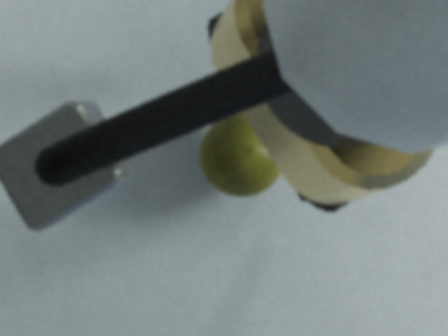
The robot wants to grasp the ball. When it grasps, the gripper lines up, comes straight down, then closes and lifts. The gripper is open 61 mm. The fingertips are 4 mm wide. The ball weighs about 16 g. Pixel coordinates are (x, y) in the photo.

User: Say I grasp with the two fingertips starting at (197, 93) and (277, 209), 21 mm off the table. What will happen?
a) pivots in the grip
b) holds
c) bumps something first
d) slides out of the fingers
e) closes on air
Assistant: b
